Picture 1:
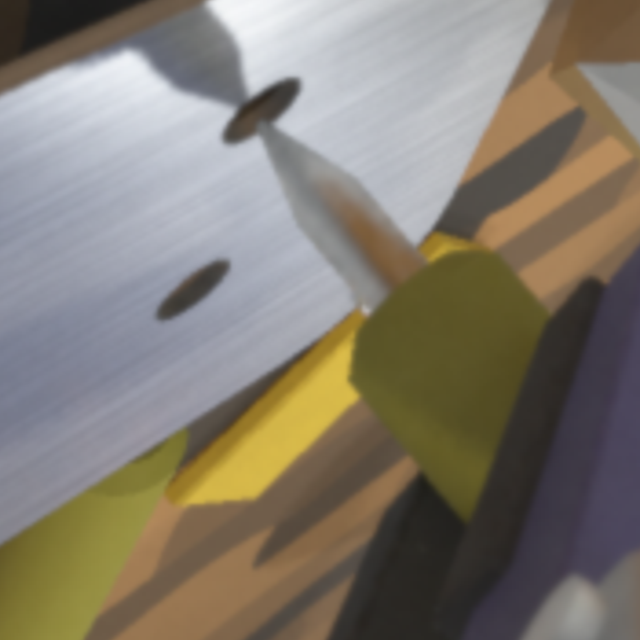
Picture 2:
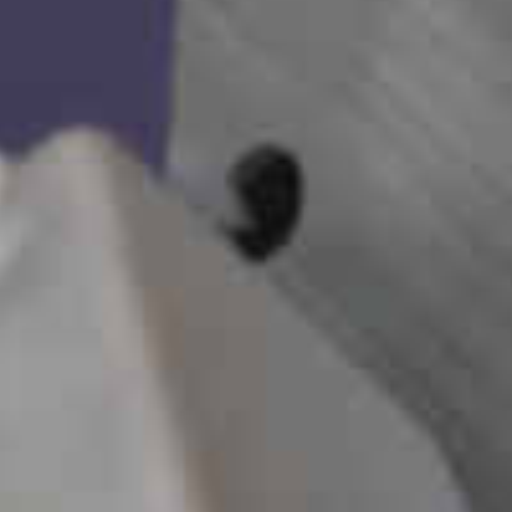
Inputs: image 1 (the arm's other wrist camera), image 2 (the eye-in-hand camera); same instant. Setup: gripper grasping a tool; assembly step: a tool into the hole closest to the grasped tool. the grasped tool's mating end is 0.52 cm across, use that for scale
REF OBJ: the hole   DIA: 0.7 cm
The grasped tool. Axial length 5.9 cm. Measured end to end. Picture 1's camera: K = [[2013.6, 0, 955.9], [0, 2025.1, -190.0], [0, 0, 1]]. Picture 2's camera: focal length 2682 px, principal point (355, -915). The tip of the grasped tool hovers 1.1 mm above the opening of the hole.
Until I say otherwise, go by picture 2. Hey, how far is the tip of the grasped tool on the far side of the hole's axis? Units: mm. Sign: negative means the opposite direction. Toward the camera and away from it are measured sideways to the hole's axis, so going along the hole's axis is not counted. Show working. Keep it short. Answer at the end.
Picture 2: tip at (251, 220), hole at (259, 203)
Picture 1: tip at (260, 123), hole at (262, 111)
Let g be the gap along the axis, d the offset away from picture 2's camera, and s the offset downward in picture 2
s ≈ 1.1 mm
In picture 2 it looks 0.0 mm out along the axis: 0.68 g + 0.73 d = 0.0
In picture 1 it looks -0.6 mm across the axis (right is positive): 0.96 d + 0.28 s = -0.6
Solving: g = 1.0 mm, d = -0.9 mm
=> -0.9
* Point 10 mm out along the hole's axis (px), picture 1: (346, 208)
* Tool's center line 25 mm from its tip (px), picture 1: (479, 381)
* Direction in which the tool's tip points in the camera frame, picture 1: [-0.69, -0.70, 0.19]
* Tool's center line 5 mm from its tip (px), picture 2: (199, 191)
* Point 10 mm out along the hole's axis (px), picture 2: (152, 153)
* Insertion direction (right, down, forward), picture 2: [0.60, 0.54, 0.59]
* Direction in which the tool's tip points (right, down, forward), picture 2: [0.59, 0.59, 0.56]
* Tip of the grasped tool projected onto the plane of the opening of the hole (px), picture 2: (263, 226)
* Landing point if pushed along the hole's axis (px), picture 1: (250, 112)

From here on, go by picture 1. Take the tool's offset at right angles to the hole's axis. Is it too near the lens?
Yes

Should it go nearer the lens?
No
